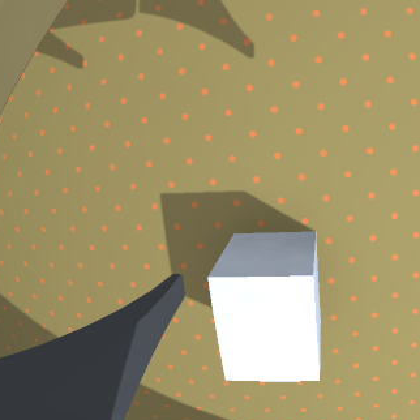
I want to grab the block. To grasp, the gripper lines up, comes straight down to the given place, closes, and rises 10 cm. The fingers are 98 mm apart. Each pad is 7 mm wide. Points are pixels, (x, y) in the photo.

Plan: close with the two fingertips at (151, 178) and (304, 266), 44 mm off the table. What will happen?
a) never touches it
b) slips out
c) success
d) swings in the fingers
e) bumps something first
e
